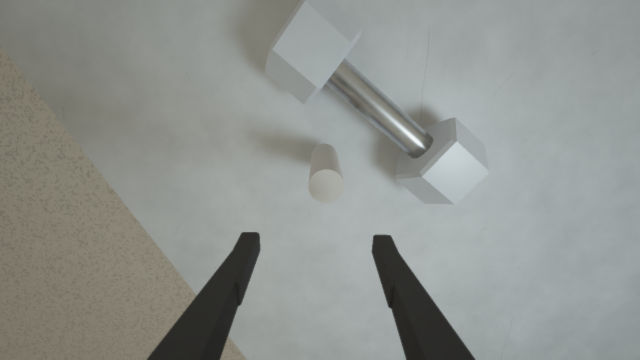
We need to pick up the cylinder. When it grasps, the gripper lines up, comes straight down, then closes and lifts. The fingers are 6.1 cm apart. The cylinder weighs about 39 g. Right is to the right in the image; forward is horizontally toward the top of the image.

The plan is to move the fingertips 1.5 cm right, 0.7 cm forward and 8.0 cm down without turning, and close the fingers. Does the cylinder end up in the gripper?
Yes

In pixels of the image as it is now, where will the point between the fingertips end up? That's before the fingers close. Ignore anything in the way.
(335, 180)

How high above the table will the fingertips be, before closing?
5.6 cm
